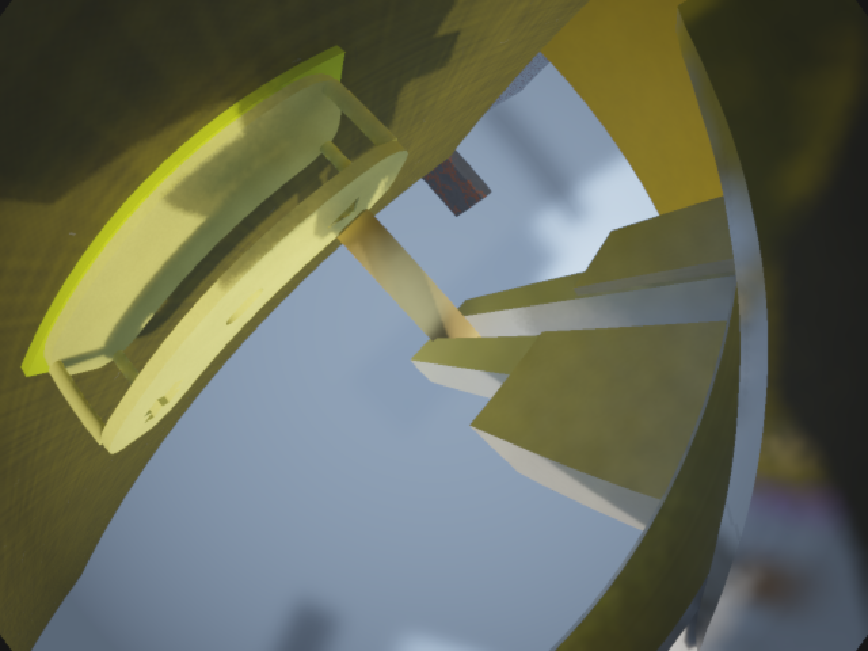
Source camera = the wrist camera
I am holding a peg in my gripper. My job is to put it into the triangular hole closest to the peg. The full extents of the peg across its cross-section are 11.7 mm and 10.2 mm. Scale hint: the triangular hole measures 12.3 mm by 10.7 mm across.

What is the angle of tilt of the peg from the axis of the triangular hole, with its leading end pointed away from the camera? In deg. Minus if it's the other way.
0

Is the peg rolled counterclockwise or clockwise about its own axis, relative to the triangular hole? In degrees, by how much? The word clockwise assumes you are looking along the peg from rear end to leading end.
Clockwise, 6°

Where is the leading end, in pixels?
(353, 221)

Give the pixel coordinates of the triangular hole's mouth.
(346, 212)

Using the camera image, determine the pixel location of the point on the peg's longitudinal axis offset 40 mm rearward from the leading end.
(445, 323)

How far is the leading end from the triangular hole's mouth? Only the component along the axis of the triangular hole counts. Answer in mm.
2.9 mm

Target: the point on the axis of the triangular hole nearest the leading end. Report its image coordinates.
(353, 219)

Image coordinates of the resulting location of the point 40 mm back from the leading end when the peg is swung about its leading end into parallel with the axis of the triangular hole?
(445, 323)
